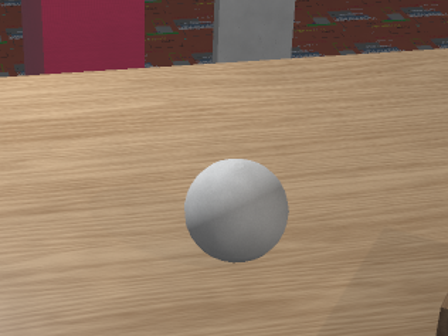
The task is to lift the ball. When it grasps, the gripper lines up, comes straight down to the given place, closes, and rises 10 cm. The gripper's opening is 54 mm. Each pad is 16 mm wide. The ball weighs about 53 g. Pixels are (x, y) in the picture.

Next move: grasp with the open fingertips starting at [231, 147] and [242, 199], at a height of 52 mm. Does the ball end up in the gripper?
No
